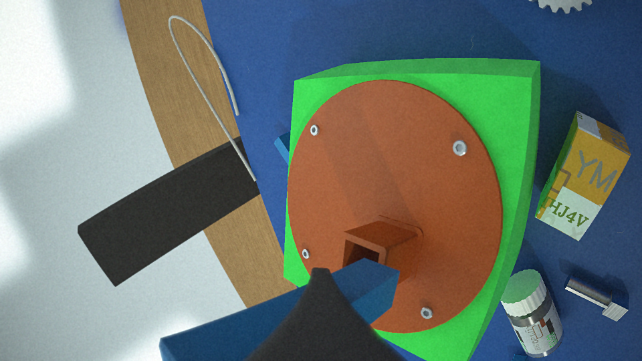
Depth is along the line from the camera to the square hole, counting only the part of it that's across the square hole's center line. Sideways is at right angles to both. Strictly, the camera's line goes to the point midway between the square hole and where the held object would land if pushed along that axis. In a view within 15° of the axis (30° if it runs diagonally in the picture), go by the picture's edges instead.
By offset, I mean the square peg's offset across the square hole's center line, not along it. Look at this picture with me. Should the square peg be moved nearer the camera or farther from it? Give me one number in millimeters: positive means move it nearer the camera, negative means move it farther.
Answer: -8 mm

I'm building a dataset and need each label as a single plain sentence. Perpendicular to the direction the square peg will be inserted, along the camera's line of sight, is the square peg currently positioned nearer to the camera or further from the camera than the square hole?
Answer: It is positioned nearer to the camera.

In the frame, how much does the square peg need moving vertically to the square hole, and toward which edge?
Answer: 8 mm, toward the top edge

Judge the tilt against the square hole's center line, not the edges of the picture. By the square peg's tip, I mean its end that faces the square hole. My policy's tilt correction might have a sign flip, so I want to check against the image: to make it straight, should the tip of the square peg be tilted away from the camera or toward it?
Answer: The tip should be tilted toward the camera.

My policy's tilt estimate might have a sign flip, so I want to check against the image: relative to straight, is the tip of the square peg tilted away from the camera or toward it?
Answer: The tip is tilted away from the camera.
